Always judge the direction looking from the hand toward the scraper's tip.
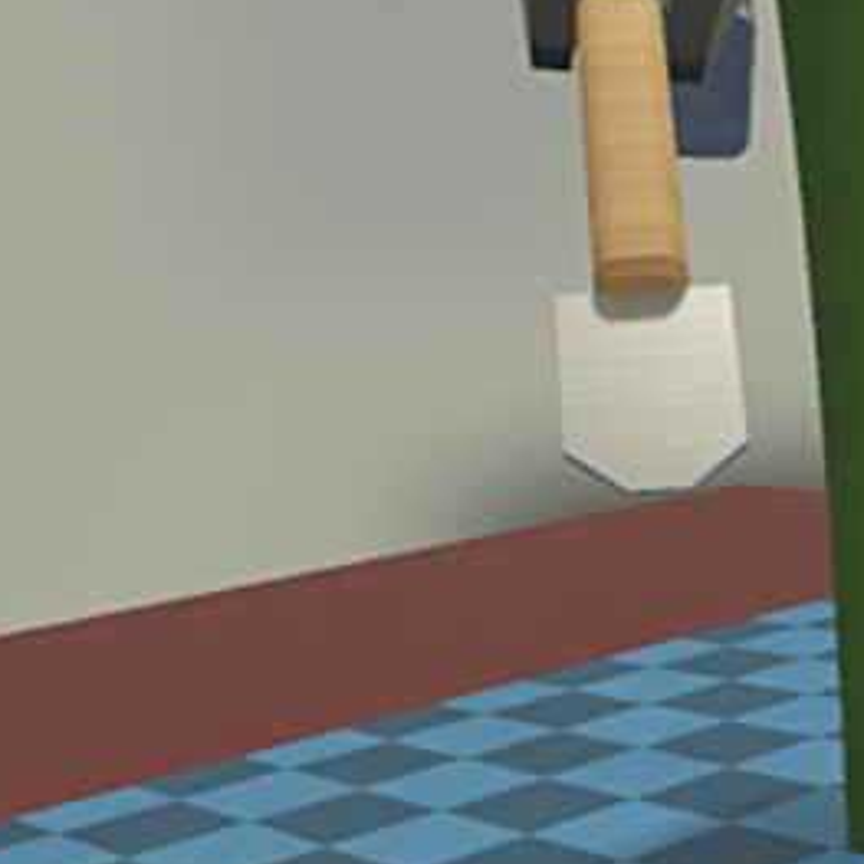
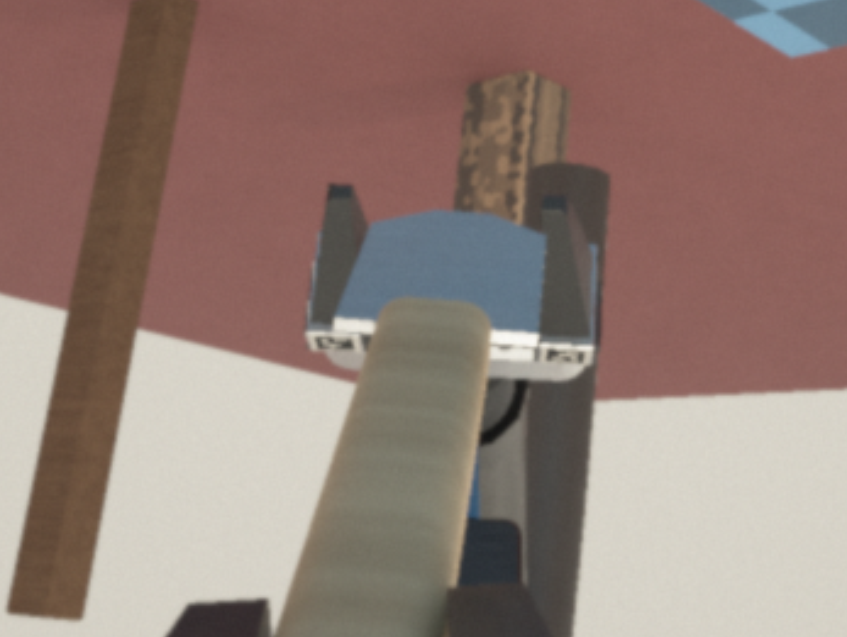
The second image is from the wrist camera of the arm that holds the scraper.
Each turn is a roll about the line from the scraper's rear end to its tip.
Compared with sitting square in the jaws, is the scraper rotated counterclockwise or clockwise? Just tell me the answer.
Clockwise

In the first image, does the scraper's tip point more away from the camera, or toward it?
Toward

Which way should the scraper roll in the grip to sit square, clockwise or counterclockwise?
Counterclockwise
